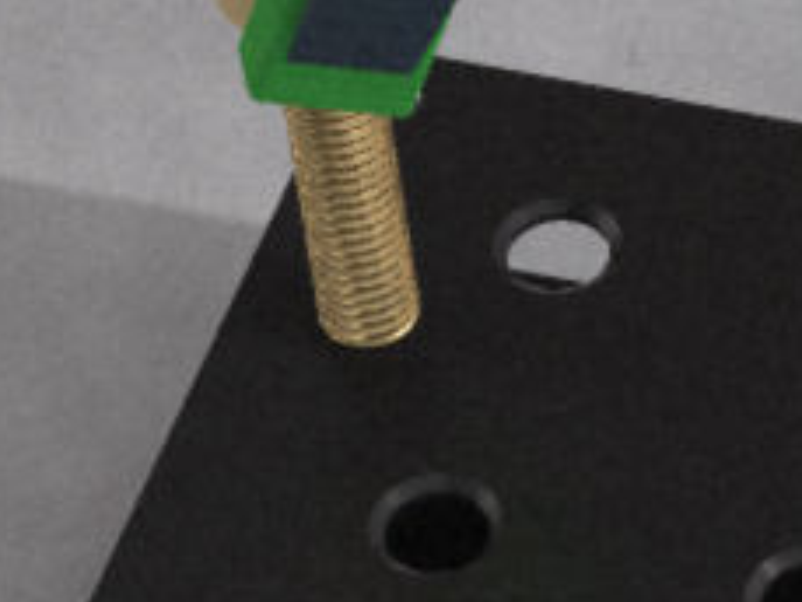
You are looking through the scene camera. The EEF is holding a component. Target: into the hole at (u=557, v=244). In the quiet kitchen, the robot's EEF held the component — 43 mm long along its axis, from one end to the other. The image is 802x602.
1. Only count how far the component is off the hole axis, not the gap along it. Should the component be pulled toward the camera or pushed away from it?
pushed
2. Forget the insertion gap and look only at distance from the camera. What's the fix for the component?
Move it away from the camera.
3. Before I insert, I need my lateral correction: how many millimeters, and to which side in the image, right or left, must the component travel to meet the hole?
15.3 mm, right
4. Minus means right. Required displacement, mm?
-15.3 mm
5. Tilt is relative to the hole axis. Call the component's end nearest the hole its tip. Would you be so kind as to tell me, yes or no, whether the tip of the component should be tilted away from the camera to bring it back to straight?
Yes
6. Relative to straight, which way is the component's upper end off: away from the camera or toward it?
Its upper end is off away from the camera.
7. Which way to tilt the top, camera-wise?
Toward the camera.
